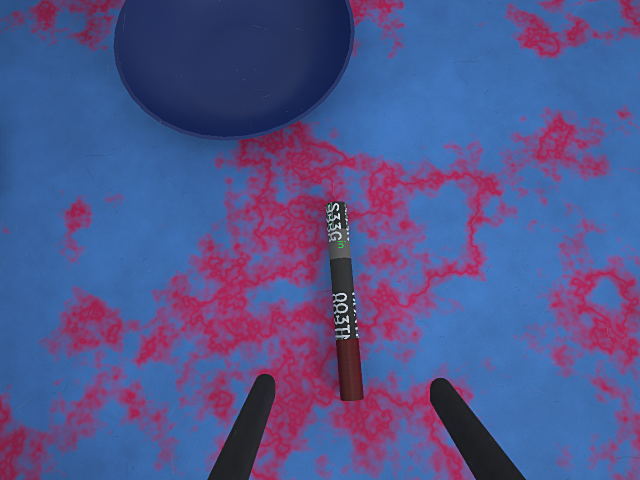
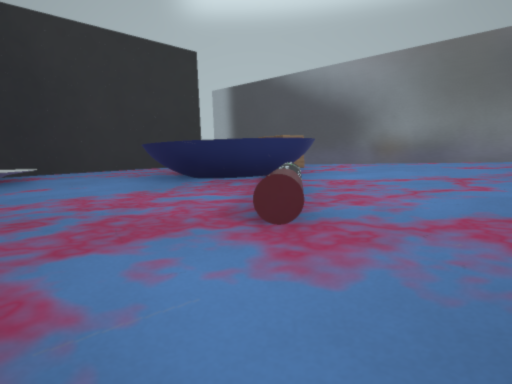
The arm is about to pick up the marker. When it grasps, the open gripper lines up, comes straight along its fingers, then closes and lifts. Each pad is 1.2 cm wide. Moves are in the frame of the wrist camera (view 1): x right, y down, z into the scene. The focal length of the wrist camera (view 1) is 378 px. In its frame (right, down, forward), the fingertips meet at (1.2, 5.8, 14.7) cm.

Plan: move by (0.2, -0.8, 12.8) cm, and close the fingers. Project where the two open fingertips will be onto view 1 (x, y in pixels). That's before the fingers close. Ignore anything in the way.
(299, 307) and (381, 309)

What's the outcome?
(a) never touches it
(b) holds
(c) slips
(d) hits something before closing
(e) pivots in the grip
b
